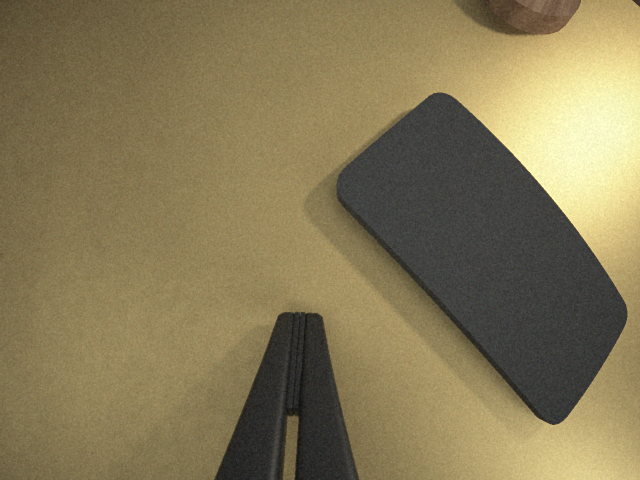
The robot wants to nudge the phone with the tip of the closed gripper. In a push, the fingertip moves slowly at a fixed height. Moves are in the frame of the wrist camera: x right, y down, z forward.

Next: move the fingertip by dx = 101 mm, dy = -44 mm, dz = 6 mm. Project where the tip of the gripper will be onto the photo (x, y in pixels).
(524, 207)

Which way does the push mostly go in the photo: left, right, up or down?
right

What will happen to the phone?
It slides, and turns clockwise by about 30° (seen from above).
